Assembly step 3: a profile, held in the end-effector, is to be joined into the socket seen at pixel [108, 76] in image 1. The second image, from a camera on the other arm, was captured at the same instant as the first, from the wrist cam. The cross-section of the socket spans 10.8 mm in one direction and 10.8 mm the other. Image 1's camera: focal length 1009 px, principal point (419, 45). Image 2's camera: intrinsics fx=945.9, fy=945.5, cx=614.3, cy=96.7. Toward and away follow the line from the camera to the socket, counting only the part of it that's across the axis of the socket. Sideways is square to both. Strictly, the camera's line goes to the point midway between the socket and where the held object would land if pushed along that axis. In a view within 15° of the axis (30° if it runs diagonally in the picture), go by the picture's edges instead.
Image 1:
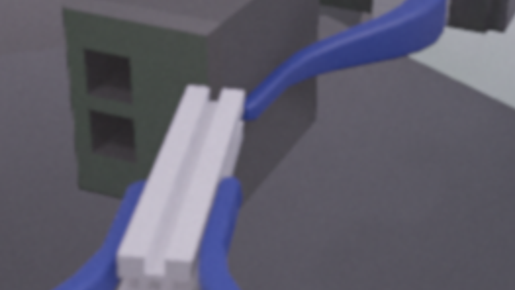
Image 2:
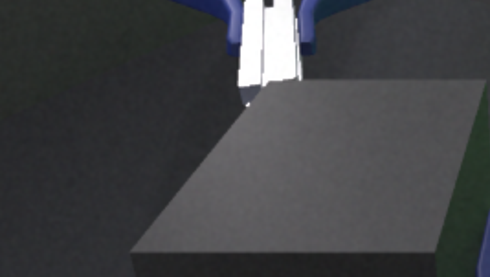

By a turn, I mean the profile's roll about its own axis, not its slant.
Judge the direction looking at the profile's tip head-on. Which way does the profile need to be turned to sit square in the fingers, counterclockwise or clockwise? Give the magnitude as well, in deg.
9 degrees clockwise

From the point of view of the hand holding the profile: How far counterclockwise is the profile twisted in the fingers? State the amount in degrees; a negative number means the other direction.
-9
